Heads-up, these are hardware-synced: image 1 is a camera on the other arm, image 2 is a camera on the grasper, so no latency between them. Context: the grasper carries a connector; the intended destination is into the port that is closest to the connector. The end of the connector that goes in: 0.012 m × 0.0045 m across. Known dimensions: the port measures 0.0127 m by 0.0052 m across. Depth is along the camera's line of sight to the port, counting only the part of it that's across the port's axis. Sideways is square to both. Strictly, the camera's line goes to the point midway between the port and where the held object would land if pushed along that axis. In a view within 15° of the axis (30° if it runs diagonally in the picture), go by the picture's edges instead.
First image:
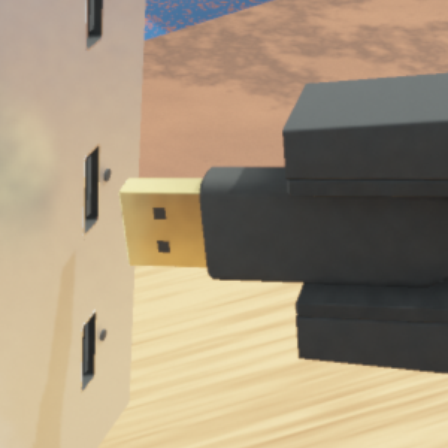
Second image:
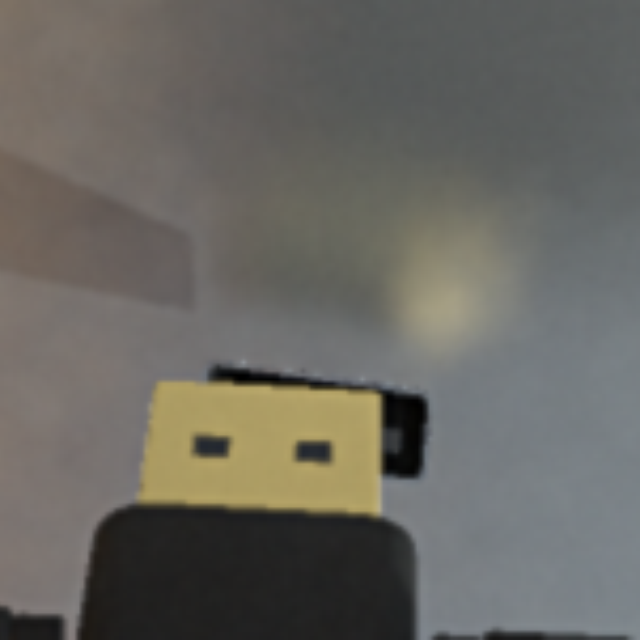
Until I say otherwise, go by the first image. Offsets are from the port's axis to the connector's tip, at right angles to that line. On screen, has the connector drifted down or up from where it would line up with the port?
Down

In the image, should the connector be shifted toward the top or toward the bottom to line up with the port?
Toward the top

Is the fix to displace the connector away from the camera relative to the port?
Yes

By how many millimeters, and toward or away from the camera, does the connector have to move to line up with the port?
2 mm away from the camera.

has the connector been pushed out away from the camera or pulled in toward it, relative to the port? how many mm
pulled in toward the camera, 2 mm

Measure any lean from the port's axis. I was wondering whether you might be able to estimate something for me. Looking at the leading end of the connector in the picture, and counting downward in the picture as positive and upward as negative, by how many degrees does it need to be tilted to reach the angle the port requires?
-11°

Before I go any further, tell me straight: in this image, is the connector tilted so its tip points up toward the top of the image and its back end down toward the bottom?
No
